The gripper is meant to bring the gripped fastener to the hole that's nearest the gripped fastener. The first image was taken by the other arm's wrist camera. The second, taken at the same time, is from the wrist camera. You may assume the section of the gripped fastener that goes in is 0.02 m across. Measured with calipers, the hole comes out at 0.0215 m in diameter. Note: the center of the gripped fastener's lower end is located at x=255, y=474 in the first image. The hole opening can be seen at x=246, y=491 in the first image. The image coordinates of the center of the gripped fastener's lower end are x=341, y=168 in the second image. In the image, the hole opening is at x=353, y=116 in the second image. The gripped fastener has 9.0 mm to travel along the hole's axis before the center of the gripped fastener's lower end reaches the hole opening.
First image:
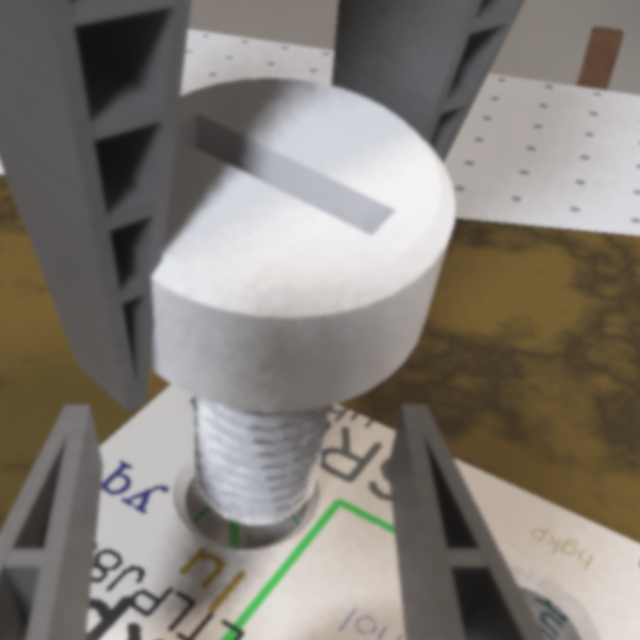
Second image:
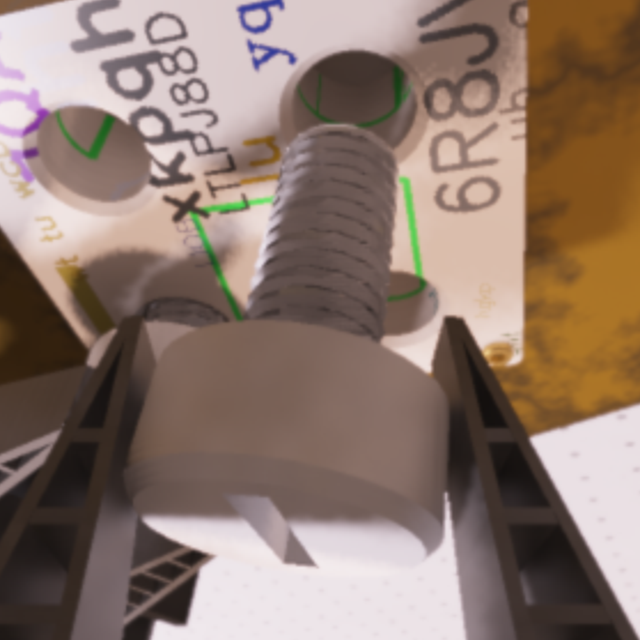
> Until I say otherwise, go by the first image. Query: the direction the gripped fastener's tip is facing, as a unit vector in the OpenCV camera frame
[-0.03, 0.59, 0.81]
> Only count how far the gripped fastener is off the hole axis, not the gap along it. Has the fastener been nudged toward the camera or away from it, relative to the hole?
Toward it
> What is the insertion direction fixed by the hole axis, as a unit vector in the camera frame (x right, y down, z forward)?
[0.00, 0.72, 0.69]
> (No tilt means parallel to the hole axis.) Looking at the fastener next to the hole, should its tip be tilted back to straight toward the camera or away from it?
Its tip should be tilted back toward the camera.
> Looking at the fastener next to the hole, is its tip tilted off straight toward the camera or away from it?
Its tip is tilted off away from the camera.
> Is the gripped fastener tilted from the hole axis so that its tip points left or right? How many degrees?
2° left
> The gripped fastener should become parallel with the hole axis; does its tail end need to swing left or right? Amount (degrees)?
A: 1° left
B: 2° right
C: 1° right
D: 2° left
D
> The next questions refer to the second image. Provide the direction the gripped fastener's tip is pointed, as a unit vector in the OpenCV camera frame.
[0.16, -0.83, 0.54]
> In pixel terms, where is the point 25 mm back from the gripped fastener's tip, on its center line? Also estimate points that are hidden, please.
x=319, y=290
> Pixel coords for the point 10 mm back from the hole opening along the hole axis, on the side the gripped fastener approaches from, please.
x=352, y=150
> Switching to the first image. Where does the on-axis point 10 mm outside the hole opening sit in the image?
x=246, y=451
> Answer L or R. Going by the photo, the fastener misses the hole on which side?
R
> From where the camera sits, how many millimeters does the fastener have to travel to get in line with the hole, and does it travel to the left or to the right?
1.5 mm, to the left
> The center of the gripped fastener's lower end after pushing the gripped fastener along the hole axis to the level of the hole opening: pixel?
x=255, y=509
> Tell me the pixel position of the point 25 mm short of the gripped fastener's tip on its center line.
x=263, y=379
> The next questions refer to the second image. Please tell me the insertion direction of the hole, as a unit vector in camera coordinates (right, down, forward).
[0.07, -0.74, 0.67]
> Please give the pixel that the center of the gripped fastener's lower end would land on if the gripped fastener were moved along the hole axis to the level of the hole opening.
x=342, y=137
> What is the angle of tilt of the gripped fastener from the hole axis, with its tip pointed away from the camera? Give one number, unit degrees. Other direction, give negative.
-8
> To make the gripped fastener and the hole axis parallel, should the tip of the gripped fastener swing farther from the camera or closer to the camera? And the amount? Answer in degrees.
8° farther
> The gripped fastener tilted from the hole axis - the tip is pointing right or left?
right
